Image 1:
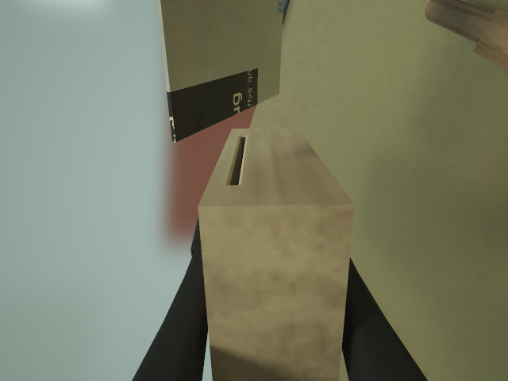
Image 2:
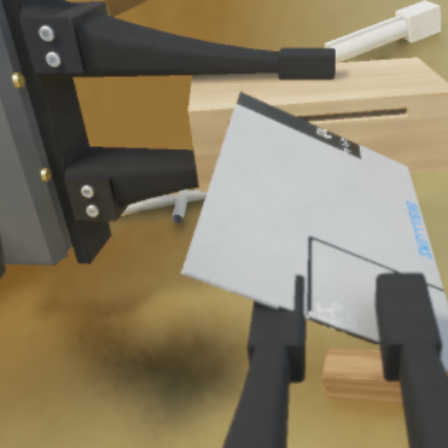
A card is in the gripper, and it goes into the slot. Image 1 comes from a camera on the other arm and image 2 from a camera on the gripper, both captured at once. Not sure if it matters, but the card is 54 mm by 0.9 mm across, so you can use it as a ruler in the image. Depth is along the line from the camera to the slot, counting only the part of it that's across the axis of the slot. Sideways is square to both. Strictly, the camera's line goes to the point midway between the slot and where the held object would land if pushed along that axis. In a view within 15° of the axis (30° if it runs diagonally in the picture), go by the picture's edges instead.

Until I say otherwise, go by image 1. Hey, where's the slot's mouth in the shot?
(239, 153)
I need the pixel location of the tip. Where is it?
(238, 112)
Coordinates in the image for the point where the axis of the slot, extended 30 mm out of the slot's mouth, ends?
(235, 36)
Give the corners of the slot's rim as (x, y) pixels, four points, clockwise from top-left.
(240, 135), (245, 135), (238, 183), (229, 183)
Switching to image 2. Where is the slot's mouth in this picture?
(319, 118)
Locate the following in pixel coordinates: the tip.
(326, 131)
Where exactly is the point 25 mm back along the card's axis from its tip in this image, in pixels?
(327, 169)
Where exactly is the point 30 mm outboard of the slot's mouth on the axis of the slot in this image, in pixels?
(337, 156)
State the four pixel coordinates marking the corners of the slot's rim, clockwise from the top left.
(231, 122), (405, 109), (405, 115), (232, 128)
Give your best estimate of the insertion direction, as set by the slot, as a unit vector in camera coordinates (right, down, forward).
[-0.14, -0.53, 0.84]
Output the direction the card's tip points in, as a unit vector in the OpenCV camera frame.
[0.01, -0.56, 0.83]
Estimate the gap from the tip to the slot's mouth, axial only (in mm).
11.1
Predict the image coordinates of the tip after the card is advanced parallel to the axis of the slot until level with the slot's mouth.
(320, 118)
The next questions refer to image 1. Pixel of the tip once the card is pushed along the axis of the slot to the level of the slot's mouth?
(239, 152)
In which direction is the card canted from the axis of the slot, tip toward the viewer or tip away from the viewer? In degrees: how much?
9 degrees away
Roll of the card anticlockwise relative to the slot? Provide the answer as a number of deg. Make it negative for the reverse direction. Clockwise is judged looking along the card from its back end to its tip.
-27
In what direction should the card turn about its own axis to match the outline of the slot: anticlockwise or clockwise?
Anticlockwise
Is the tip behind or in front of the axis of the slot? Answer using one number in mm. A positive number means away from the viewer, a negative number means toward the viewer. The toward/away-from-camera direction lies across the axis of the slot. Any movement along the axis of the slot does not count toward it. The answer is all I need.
0.2
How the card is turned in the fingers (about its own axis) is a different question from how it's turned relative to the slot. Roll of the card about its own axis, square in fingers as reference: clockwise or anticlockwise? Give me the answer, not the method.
Clockwise
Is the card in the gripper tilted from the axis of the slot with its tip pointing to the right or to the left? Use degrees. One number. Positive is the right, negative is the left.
-1
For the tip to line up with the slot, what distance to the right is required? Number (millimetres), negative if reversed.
0.0
